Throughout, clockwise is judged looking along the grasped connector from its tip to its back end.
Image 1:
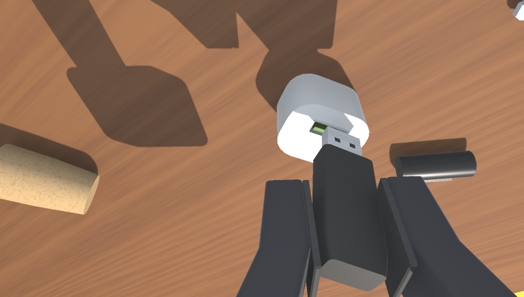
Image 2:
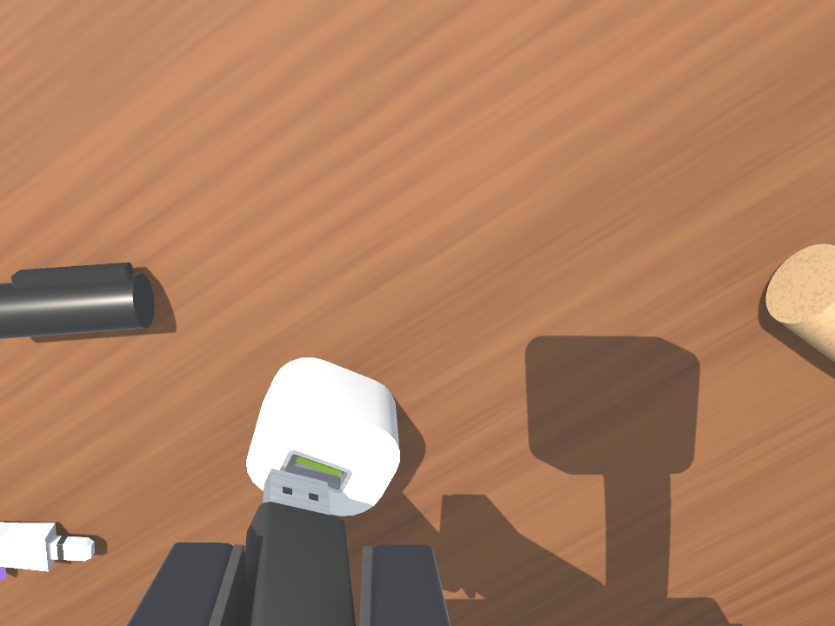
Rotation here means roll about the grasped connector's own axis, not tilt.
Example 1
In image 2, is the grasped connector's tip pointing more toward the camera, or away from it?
Away
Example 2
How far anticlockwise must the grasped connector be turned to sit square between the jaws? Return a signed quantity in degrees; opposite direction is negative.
-23
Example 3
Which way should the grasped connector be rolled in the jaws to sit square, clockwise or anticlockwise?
Clockwise
